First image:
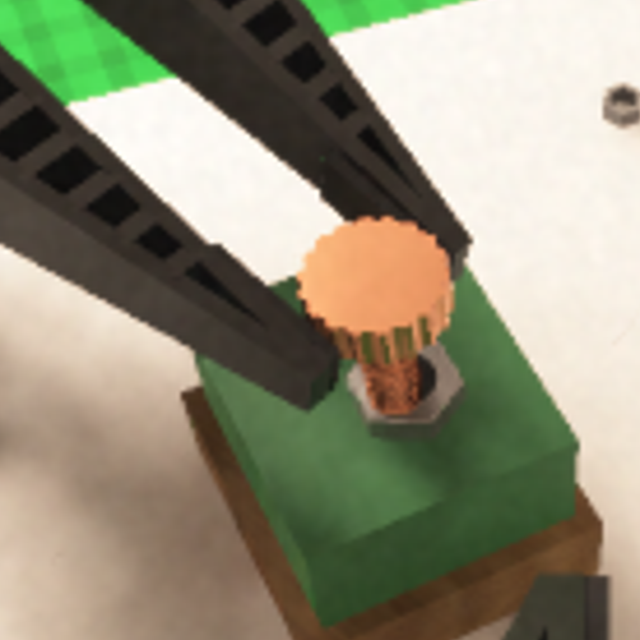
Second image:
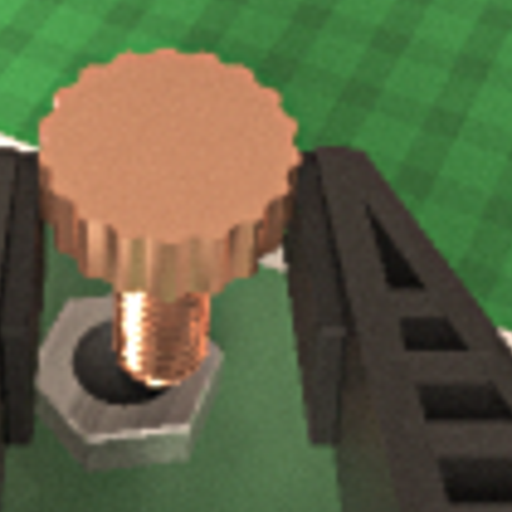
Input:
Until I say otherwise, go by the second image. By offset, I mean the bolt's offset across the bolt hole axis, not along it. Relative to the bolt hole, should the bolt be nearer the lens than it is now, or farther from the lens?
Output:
Nearer
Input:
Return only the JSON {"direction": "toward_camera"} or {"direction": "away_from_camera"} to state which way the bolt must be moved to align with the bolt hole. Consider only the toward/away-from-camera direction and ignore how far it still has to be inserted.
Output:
{"direction": "toward_camera"}
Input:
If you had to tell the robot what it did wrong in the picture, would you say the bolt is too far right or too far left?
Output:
I'd say it's too far right.
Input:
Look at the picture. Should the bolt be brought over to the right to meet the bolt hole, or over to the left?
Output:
left
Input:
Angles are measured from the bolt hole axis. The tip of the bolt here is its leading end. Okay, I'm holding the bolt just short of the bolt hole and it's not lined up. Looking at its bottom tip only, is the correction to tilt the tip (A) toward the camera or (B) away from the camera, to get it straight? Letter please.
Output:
A
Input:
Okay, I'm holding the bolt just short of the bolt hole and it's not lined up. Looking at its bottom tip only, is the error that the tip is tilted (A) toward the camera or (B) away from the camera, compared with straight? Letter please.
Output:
B
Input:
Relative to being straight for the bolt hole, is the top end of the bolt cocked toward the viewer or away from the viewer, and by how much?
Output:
Toward the viewer, 3°
